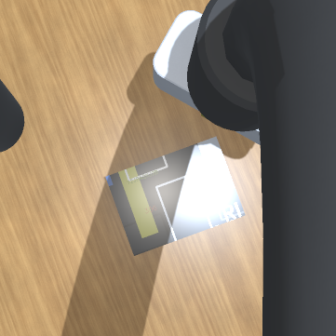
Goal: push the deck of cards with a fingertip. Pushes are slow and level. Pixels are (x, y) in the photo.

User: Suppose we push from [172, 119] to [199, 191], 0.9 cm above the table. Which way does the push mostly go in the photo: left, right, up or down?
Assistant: down

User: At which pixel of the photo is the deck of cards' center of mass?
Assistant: [174, 195]

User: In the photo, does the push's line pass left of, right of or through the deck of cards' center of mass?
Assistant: Right of it

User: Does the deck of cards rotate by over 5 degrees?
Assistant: Yes.
